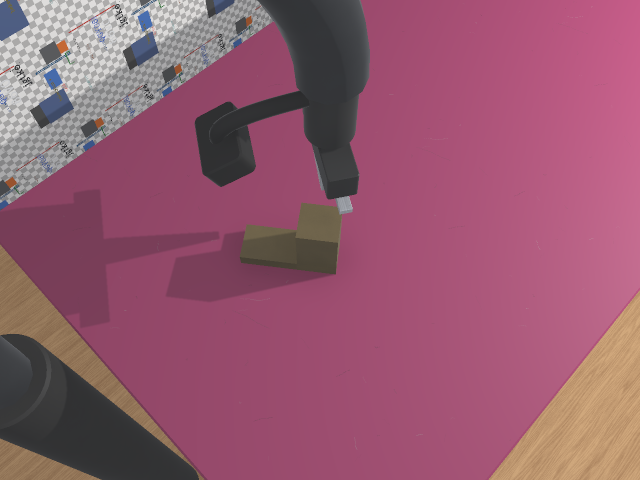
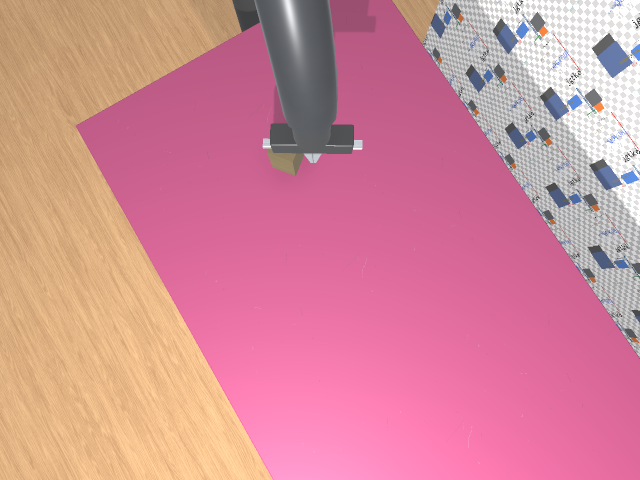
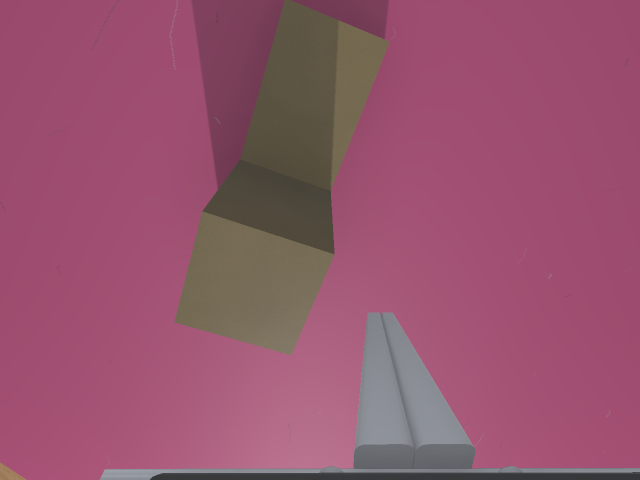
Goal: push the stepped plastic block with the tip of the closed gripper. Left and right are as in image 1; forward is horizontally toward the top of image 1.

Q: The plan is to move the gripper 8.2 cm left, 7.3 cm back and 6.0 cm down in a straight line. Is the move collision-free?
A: No.
